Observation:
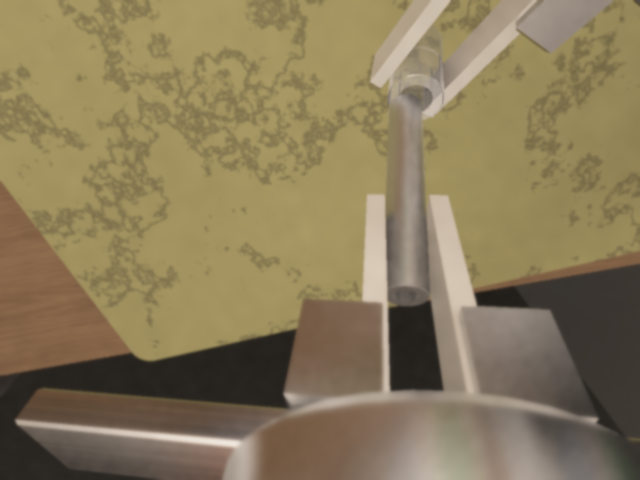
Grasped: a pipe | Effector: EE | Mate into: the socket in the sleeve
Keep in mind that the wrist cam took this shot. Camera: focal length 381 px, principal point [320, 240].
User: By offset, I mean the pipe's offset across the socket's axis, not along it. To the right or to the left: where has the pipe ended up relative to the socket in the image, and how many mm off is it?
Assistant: To the left, 3.3 mm

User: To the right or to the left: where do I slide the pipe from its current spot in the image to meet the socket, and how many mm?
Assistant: To the right, 3.3 mm

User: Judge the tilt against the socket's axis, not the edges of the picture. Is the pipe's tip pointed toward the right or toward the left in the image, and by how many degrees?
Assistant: Toward the left, 2.2°

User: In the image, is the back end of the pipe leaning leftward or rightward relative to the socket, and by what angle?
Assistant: Rightward, 2.2°

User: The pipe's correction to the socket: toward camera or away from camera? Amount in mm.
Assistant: Toward camera, 3.0 mm.
